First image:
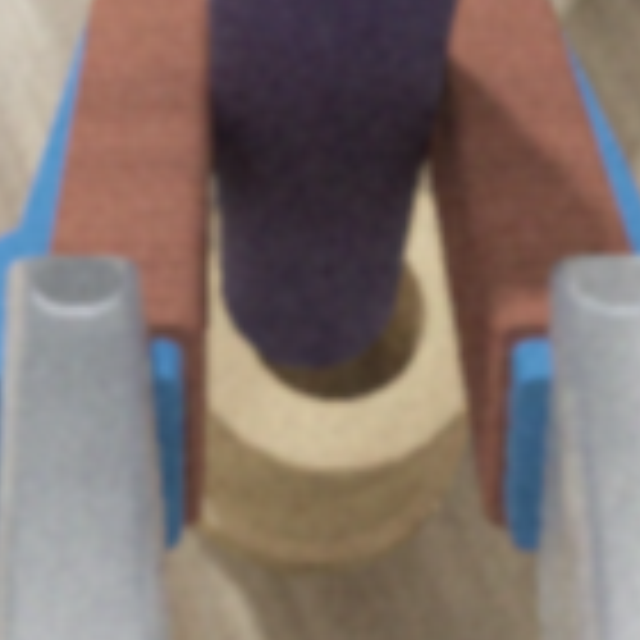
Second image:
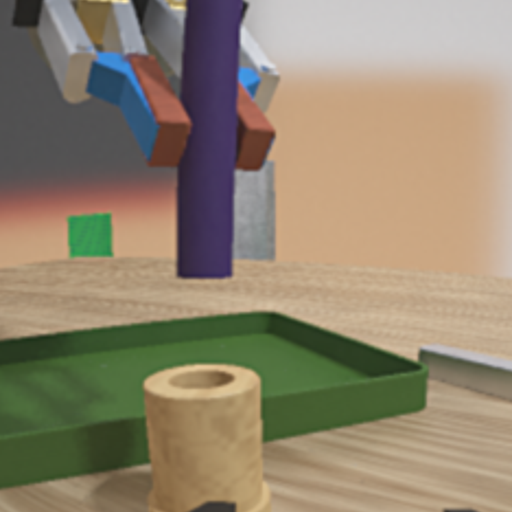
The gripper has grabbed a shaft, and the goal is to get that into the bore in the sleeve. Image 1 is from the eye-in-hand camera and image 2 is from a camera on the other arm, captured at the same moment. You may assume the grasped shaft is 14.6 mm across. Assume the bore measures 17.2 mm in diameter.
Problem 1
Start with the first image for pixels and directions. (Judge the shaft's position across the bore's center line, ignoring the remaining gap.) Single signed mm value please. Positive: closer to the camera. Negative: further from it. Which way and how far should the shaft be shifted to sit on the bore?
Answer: -6
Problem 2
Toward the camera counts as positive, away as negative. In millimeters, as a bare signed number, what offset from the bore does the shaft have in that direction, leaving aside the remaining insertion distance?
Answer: 6
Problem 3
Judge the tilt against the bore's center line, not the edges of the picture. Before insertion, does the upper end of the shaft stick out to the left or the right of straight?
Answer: left
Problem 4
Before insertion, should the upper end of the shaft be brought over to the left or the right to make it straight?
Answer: right
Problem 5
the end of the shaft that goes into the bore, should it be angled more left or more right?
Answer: left
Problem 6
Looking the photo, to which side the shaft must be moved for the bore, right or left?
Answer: Right
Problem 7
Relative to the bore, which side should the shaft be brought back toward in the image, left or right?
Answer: Right
